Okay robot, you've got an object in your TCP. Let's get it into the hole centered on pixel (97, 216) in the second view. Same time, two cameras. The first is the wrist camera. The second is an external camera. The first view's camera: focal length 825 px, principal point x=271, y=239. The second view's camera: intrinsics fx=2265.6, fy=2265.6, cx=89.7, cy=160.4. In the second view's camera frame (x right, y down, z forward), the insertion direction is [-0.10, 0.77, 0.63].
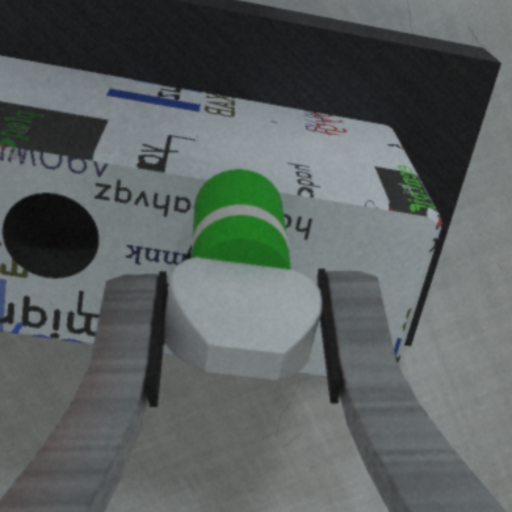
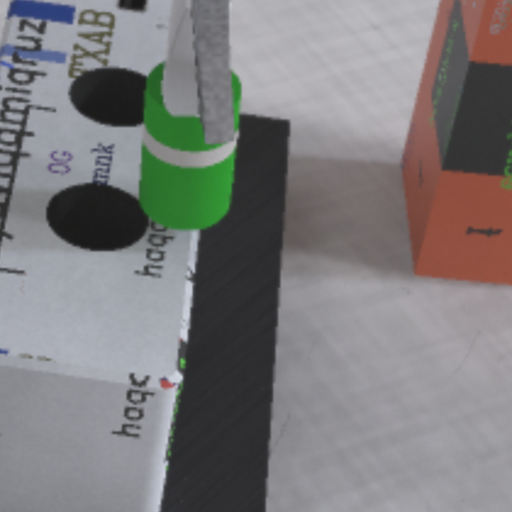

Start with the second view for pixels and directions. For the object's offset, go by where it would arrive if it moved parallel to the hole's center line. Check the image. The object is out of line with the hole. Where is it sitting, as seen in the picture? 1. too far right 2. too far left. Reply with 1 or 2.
1

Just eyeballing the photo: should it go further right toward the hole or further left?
It should go further left.

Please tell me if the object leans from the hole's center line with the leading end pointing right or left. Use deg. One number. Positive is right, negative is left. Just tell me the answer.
3

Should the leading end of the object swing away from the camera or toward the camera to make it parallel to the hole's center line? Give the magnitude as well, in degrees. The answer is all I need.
toward, 1°
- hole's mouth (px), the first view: x=232, y=265
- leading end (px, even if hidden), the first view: x=238, y=207
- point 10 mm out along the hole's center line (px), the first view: x=232, y=292
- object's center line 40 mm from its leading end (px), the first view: x=243, y=351
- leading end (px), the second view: x=184, y=201
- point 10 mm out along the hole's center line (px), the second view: x=103, y=169
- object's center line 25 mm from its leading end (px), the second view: x=194, y=80
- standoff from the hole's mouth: 4.8 mm
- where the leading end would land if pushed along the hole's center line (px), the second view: x=180, y=223
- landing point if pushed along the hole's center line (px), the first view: x=238, y=196

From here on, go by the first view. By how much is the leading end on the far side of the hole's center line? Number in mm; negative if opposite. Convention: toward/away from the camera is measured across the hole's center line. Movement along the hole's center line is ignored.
-13.6

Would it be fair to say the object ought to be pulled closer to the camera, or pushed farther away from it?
pushed

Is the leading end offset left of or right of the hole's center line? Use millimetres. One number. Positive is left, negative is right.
-1.0

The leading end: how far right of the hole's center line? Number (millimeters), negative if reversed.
1.0
